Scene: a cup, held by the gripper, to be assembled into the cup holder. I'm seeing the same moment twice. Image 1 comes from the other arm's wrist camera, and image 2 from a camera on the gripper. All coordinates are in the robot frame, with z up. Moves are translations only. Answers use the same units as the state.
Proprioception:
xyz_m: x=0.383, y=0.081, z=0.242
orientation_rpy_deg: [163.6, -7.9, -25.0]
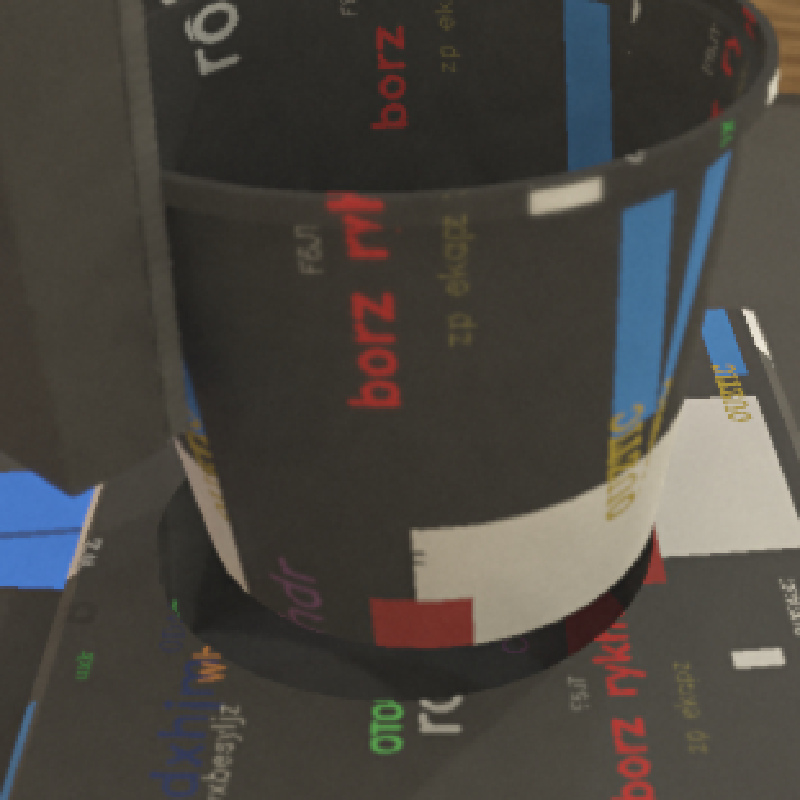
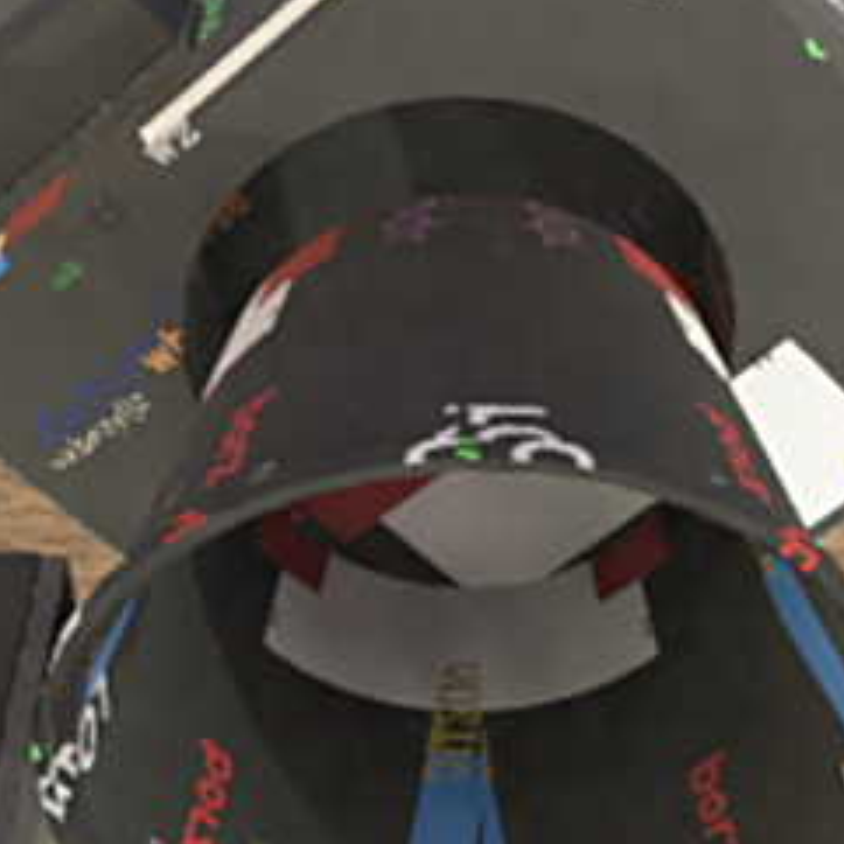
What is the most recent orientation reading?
[163.6, -7.9, -25.0]
